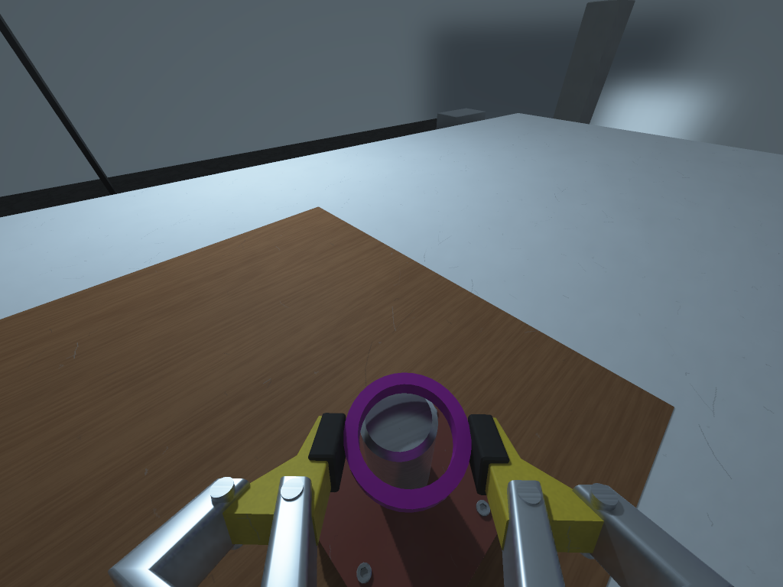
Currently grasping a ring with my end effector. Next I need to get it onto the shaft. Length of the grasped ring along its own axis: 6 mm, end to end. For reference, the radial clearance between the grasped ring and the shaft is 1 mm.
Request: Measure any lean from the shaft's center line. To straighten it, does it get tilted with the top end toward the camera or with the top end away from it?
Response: Top away

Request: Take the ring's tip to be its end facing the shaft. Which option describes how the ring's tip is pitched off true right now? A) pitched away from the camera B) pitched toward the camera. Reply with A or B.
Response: A

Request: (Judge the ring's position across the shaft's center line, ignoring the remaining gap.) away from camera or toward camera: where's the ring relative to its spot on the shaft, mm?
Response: toward camera, 7.6 mm

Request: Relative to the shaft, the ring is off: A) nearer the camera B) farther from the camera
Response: A

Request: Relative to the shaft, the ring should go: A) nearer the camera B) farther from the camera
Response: B

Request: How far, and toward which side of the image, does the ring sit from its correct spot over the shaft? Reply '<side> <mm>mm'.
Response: right 2.4mm

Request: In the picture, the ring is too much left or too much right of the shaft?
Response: Too much right

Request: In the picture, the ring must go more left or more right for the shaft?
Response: More left

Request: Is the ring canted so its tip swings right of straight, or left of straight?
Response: Left

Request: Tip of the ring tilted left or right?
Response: Left
